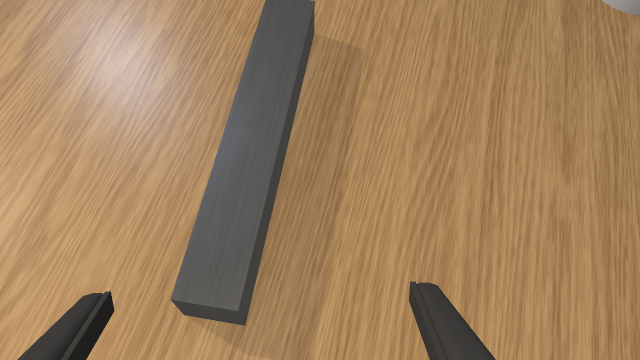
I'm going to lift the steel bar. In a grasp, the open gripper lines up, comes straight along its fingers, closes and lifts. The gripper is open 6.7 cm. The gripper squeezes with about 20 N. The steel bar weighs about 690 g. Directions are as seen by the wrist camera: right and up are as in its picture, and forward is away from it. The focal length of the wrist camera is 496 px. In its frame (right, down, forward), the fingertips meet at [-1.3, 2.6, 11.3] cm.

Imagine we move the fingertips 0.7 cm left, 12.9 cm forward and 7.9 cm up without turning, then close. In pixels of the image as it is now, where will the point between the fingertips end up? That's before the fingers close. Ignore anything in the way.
[278, 71]

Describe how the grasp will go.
It swings in the fingers, since they grip too far from its center of mass.

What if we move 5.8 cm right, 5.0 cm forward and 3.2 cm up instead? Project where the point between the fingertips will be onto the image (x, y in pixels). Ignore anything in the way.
[457, 163]

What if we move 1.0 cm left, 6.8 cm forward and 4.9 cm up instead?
[256, 117]

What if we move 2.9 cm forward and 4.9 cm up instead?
[274, 100]

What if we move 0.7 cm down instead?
[262, 328]
